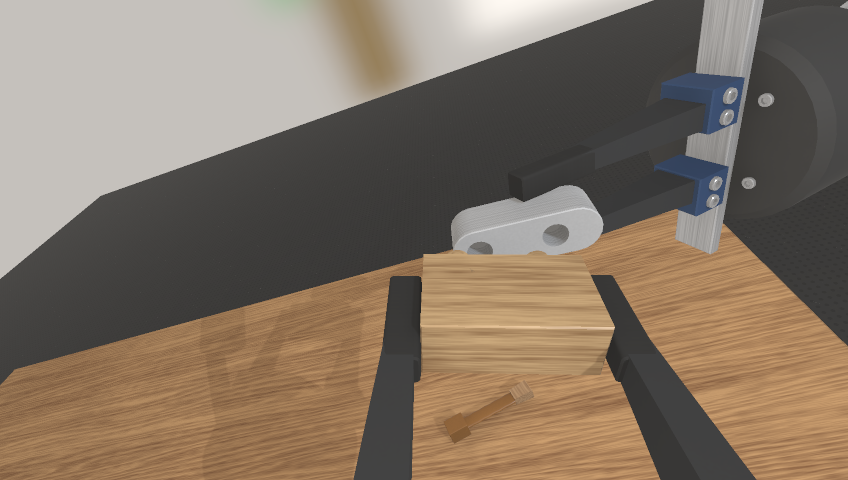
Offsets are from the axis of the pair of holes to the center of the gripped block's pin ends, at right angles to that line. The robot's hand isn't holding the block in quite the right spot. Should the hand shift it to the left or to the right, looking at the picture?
It should shift it to the right.
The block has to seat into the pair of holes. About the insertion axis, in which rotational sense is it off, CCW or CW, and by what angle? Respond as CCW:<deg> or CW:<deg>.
CW:15
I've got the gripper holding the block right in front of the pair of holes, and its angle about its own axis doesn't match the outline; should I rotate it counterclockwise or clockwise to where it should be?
Rotate it 15° counterclockwise.
